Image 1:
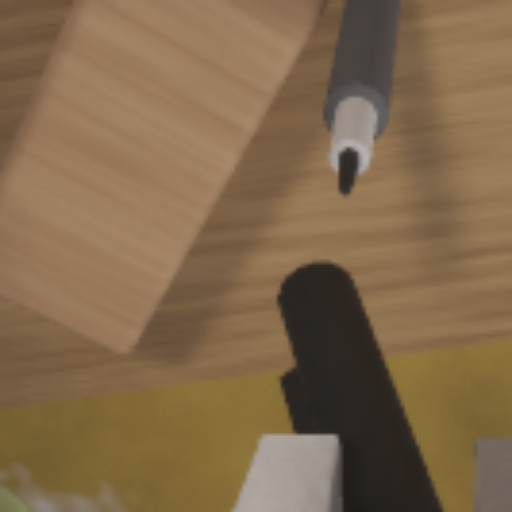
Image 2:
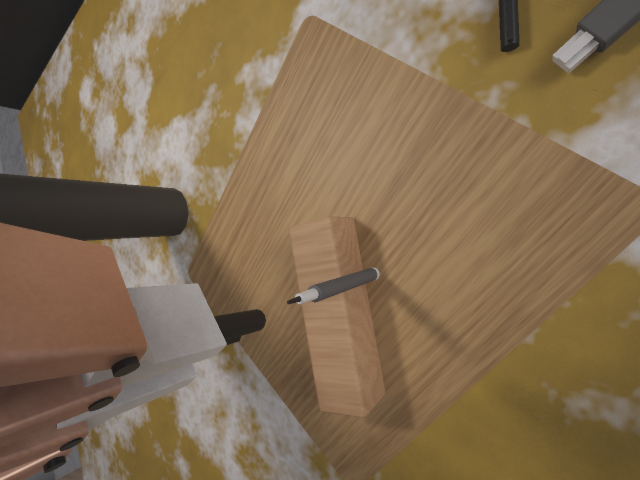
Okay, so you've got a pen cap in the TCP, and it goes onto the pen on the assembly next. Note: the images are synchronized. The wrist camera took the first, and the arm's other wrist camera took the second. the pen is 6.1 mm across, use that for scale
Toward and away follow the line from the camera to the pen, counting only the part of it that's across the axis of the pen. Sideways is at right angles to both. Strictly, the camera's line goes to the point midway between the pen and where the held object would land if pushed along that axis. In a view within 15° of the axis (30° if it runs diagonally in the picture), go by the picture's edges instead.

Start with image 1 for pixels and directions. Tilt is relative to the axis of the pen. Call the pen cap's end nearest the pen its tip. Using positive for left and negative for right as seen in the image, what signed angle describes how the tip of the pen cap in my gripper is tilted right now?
16°

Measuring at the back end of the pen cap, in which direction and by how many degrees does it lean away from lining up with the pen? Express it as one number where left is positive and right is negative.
-16°

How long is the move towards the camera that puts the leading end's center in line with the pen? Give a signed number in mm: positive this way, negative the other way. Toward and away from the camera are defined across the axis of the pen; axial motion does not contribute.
2.6

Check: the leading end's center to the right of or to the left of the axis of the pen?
Left

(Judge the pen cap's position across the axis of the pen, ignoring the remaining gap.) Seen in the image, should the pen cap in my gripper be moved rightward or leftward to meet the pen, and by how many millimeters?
Rightward, 1.5 mm
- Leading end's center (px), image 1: [316, 294]
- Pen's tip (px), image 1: [345, 189]
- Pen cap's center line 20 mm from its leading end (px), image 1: [351, 397]
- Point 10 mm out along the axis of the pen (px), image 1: [339, 227]
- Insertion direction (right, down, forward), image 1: [0.03, -0.61, 0.79]
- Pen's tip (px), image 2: [288, 302]
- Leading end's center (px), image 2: [256, 320]
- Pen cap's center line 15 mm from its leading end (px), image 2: [236, 324]
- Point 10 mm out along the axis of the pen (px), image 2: [274, 307]
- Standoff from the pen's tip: 22.1 mm
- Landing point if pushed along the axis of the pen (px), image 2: [288, 308]
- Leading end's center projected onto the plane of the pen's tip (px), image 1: [331, 204]
